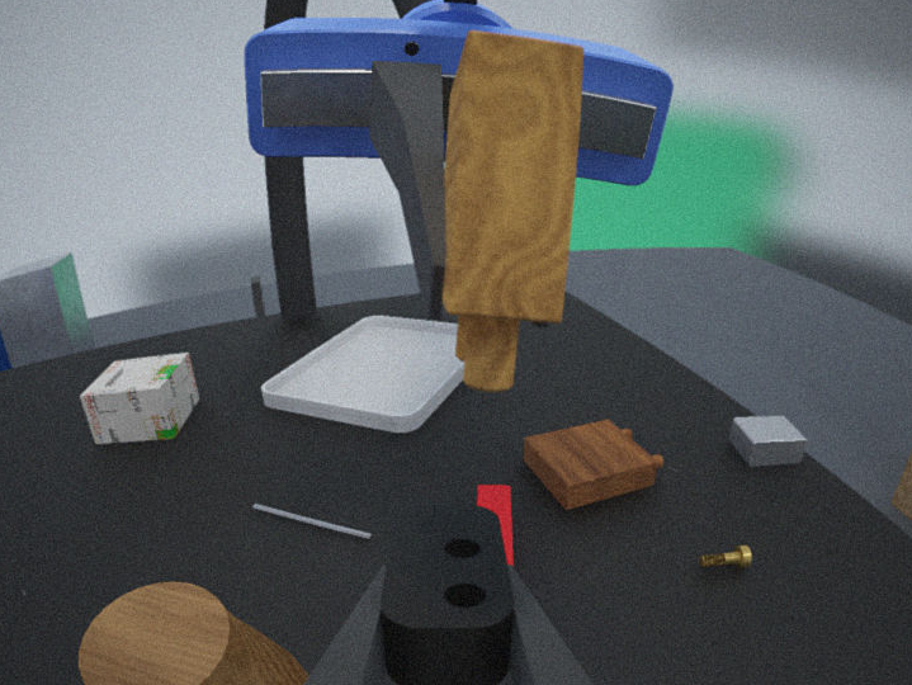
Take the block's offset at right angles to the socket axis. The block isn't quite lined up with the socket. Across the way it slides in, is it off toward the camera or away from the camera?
toward
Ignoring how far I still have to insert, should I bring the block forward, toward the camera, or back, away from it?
I should bring it back.
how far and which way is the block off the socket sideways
2.8 mm right
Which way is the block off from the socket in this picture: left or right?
right
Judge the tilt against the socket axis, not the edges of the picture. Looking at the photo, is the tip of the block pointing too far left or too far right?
It's pointing too far left.
